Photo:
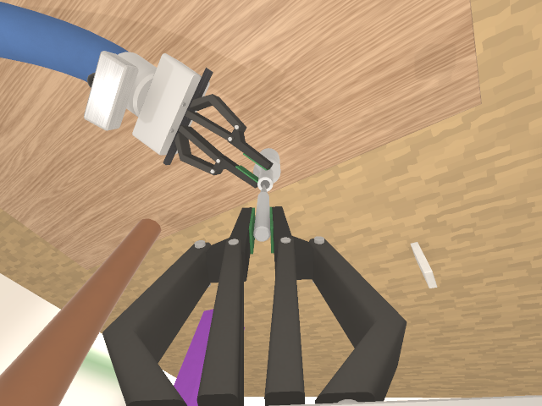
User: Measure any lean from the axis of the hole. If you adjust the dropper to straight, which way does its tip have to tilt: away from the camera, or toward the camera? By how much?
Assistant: Toward the camera, 4 degrees

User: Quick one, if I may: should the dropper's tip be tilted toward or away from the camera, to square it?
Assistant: Toward

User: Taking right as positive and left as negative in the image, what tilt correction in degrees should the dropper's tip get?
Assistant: 2°
